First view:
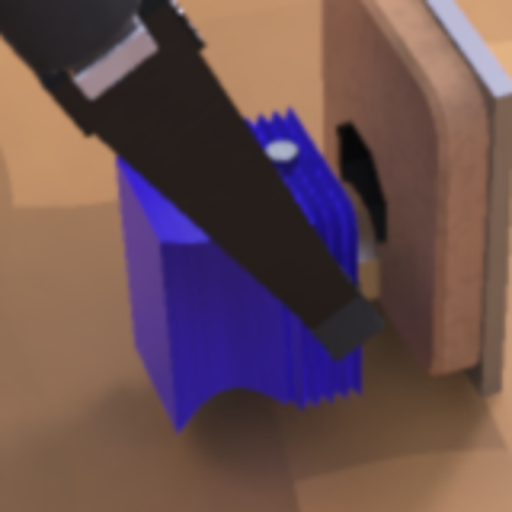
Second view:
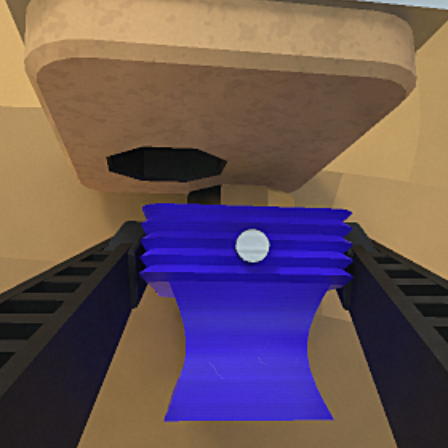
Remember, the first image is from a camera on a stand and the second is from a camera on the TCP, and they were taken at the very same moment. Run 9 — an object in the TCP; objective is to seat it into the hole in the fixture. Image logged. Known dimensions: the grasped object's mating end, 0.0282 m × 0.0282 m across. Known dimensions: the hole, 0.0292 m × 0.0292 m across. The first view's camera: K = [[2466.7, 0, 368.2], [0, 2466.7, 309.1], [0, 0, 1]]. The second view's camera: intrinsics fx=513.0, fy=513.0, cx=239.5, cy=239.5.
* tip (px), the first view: (360, 242)
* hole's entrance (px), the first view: (361, 184)
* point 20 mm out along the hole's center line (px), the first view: (285, 206)
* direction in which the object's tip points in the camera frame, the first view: [0.93, -0.25, 0.27]
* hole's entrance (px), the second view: (167, 166)
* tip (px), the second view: (239, 198)
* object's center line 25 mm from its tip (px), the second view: (238, 290)
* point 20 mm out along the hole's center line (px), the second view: (167, 239)
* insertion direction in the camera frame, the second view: [-0.02, -0.99, 0.15]
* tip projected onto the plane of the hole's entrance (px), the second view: (238, 167)
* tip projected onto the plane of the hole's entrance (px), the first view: (393, 232)
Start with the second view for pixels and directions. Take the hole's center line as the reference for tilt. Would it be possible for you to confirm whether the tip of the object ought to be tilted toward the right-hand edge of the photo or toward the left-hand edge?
It ought to be tilted toward the left-hand edge.
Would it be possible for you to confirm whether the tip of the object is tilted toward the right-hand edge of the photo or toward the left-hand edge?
It is tilted toward the right-hand edge.
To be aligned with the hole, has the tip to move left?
yes
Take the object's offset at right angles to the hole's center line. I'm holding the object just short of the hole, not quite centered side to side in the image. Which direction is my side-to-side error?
Rightward.
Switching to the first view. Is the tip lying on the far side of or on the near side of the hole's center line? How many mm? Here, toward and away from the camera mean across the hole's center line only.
14.3 mm to the near side
